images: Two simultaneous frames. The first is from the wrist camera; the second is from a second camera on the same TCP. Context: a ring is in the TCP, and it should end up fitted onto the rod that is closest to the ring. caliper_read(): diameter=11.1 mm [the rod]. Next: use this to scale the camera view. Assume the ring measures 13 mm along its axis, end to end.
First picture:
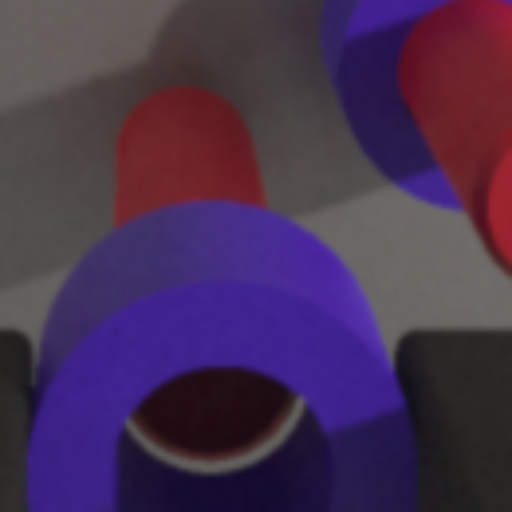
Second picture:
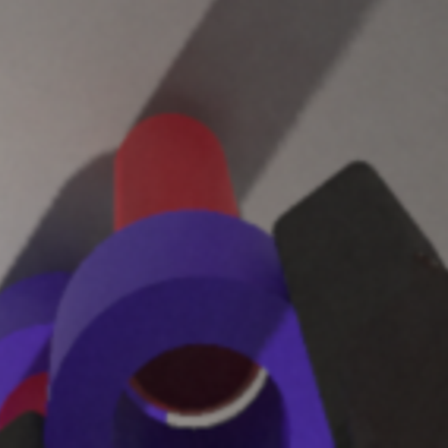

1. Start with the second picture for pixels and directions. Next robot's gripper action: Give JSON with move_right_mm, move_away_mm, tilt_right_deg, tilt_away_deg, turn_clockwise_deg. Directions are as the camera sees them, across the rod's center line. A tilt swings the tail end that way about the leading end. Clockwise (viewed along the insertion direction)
{"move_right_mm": 0.0, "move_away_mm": -0.1, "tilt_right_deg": 0, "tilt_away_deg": 0, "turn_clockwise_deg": 0}
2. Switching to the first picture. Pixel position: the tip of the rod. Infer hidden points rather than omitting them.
(209, 372)
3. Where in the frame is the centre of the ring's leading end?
(210, 372)
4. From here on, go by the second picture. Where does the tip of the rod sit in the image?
(191, 345)
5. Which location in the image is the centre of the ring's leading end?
(191, 347)
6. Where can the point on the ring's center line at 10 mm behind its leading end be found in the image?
(198, 409)
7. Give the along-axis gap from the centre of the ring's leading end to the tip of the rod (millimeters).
0 mm
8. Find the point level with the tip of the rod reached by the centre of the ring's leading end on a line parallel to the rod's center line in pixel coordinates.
(191, 346)
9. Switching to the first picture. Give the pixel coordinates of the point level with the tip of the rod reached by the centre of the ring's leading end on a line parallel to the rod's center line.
(210, 371)
